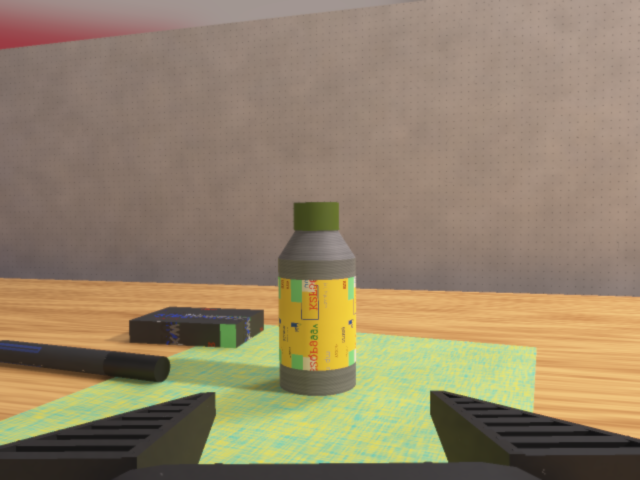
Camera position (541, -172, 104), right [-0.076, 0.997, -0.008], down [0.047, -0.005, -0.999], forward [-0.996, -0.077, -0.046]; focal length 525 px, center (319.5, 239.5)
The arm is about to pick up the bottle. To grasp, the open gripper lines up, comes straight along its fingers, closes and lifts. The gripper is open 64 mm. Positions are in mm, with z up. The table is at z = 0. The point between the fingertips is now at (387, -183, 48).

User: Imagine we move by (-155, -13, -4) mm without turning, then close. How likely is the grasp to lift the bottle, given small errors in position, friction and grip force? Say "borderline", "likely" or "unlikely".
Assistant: borderline
